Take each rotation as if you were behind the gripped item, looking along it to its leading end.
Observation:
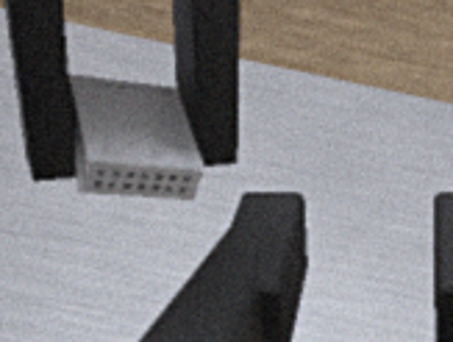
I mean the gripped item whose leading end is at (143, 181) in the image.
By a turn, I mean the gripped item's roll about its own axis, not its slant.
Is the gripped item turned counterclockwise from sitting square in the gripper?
yes
